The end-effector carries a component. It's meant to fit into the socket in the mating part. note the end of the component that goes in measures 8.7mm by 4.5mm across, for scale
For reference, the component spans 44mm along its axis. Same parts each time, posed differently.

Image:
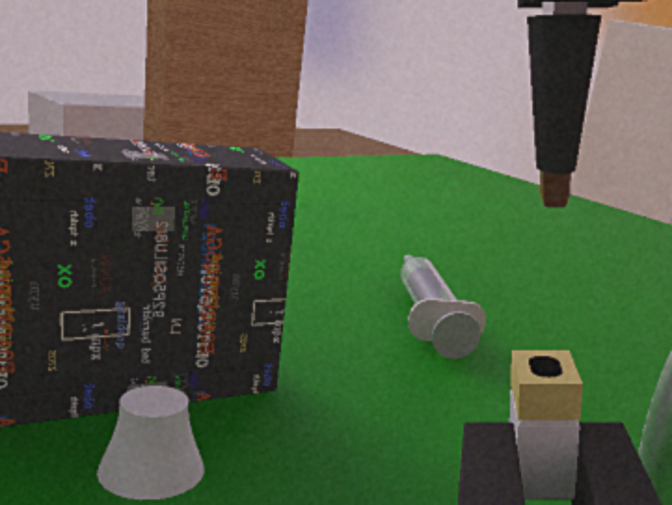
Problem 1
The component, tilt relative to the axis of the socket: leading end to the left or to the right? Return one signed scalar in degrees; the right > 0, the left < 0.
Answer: 0
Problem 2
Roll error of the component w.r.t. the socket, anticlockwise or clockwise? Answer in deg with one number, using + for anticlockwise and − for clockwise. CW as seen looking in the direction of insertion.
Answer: 0

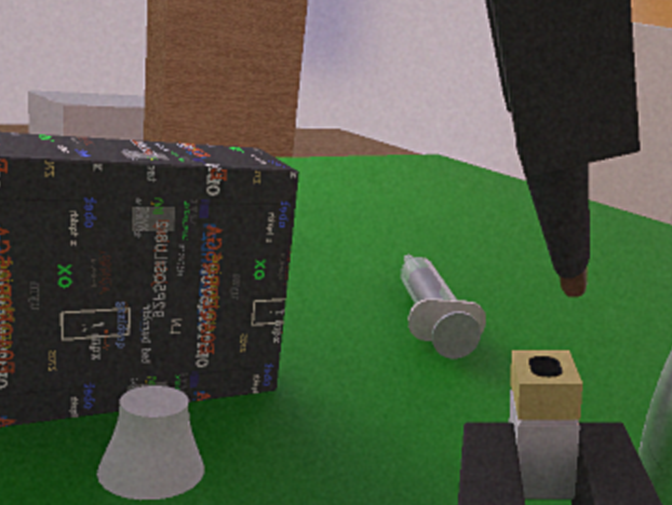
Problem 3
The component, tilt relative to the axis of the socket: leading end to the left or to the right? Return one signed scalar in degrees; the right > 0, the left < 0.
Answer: +10
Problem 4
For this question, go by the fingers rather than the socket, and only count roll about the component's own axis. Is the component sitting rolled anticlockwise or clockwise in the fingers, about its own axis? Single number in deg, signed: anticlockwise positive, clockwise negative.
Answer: -12
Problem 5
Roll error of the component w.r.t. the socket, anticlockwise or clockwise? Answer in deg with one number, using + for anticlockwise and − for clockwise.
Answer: -12
